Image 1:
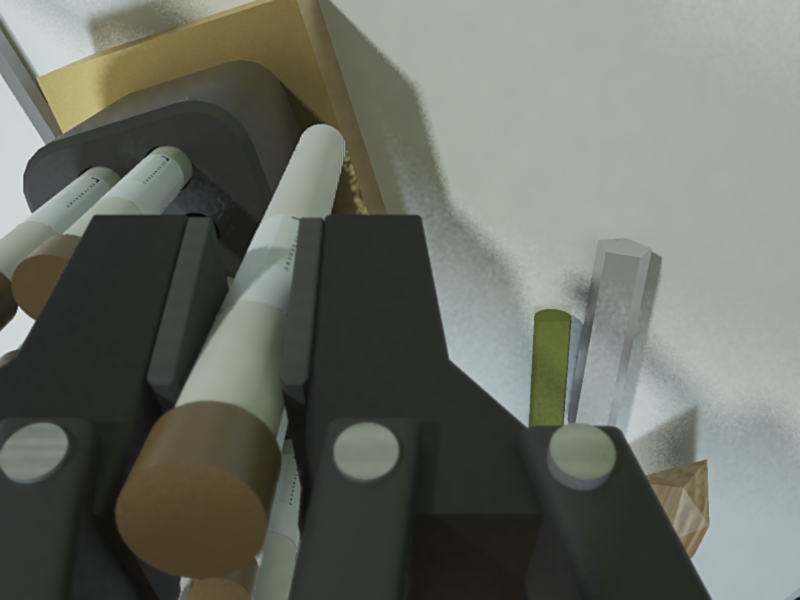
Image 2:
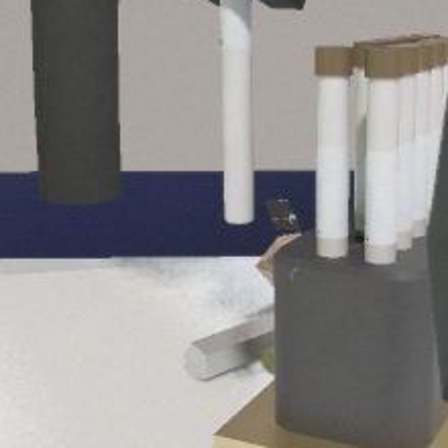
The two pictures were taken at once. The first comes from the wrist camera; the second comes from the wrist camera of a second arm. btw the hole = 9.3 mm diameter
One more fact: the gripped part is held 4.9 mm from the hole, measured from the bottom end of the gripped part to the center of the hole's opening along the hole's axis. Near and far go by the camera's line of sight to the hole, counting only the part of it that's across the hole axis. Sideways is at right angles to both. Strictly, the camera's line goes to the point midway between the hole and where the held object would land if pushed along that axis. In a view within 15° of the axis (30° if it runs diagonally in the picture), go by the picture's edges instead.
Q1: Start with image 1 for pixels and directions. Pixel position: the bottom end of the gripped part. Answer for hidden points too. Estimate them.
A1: (322, 146)
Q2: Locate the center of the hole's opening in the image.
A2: (196, 235)
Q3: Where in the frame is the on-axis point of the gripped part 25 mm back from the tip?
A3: (308, 188)
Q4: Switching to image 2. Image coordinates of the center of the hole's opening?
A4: (351, 239)
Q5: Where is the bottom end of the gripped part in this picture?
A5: (239, 220)
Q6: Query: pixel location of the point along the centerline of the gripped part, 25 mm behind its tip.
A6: (238, 133)
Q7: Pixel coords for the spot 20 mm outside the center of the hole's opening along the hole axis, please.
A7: (351, 170)
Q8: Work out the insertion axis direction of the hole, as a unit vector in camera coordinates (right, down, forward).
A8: [0.00, 0.98, 0.21]
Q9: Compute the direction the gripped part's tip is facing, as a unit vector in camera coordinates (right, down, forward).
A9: [0.00, 0.98, 0.21]
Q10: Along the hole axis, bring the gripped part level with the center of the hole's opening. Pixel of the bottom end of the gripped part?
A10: (239, 236)
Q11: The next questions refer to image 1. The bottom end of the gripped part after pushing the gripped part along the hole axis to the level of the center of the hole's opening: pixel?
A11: (325, 139)
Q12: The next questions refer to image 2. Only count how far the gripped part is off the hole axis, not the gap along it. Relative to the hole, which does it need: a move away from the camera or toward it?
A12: toward
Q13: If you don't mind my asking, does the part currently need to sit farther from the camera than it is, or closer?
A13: closer
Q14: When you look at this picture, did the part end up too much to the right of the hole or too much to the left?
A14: left
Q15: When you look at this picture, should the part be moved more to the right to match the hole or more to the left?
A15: right
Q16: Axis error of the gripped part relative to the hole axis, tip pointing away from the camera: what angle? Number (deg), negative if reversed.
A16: 0.0
